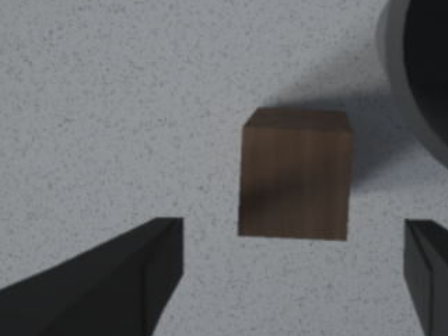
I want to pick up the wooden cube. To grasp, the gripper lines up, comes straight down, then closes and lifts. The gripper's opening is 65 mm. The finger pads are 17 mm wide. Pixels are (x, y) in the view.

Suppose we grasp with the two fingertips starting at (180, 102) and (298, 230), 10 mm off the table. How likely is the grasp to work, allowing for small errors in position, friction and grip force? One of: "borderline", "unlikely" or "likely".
unlikely
